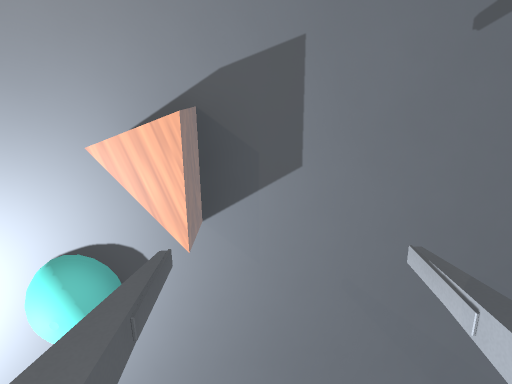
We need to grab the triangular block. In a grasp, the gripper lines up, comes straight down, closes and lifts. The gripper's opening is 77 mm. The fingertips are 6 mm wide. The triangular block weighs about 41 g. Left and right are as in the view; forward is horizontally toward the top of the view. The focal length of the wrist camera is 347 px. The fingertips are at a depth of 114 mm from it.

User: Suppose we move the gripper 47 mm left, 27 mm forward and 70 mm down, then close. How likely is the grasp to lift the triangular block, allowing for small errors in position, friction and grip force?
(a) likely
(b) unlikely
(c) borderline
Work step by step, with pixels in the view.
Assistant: Open fingertips: (107, 143) and (261, 140)
Their height above the table: 29 mm
Way in: a finger hits the triangular block at (93, 154).
Answer: b
